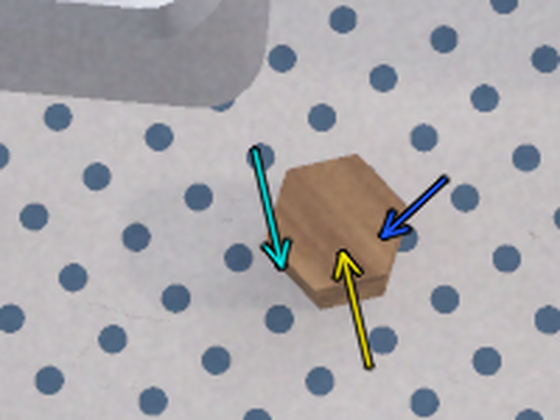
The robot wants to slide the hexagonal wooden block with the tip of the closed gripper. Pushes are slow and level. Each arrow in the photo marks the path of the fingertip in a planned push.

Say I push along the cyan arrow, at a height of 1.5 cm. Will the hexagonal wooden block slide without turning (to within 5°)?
No.

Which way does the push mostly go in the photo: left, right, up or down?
down
